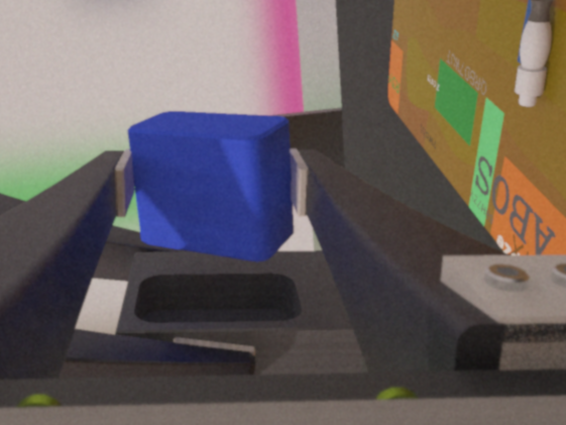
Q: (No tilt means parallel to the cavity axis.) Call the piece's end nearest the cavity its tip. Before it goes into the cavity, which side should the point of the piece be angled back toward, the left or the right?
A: It should be angled back toward the left.
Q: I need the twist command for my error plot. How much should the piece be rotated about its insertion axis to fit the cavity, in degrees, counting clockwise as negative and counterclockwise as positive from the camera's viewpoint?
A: 29.6°
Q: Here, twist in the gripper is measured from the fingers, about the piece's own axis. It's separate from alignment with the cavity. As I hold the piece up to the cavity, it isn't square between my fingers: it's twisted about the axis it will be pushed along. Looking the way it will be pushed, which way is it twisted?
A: Clockwise
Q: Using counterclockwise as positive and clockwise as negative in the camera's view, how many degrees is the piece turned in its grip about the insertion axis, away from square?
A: -29.6°
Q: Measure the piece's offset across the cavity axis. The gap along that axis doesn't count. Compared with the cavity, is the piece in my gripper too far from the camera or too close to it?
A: It's too far from the camera.
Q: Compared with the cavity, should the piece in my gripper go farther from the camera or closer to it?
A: It should go closer to the camera.
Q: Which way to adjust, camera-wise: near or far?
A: Near.
